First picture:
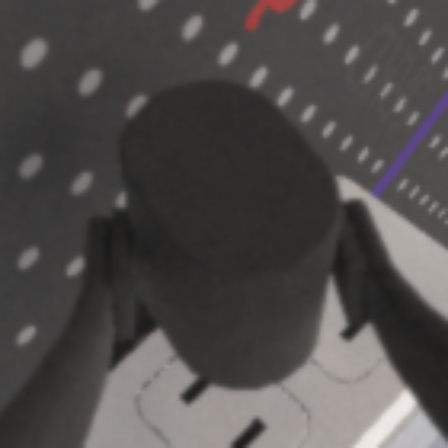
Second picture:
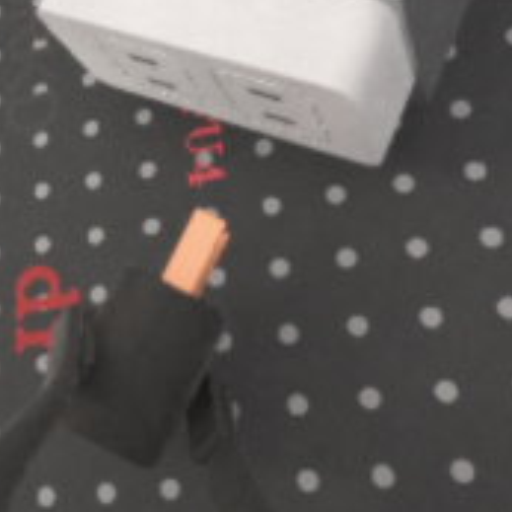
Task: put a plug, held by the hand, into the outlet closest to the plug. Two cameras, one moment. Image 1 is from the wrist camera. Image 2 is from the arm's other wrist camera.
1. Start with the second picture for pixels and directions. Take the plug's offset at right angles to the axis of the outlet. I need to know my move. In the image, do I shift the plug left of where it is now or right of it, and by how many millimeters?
Right of it, 1.5 mm
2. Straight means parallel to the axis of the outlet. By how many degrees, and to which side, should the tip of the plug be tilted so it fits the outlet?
3° to the left
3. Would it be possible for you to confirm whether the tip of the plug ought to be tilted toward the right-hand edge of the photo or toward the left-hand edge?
It ought to be tilted toward the left-hand edge.
